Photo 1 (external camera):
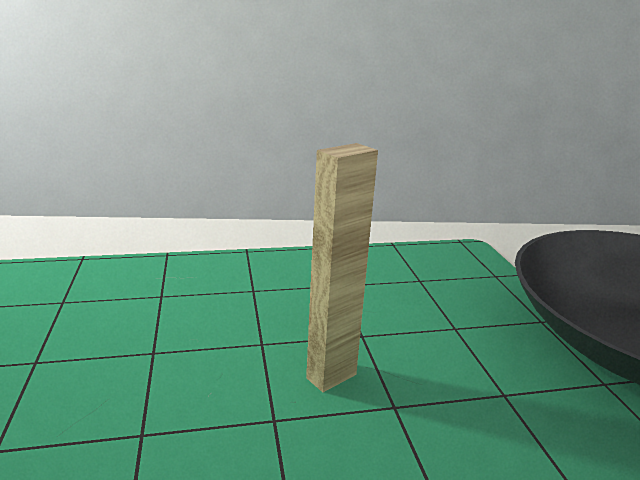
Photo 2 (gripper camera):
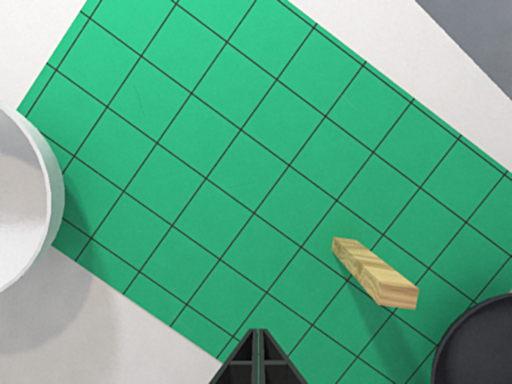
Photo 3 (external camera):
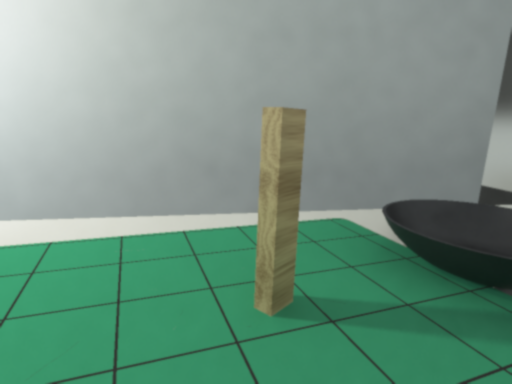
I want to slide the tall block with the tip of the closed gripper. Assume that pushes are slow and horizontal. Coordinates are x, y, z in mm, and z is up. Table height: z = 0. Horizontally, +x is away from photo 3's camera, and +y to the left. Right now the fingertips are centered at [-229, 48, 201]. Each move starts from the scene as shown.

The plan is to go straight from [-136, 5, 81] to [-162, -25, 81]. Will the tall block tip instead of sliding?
Yes.

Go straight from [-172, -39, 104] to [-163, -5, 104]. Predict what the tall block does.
It starts to tip over.
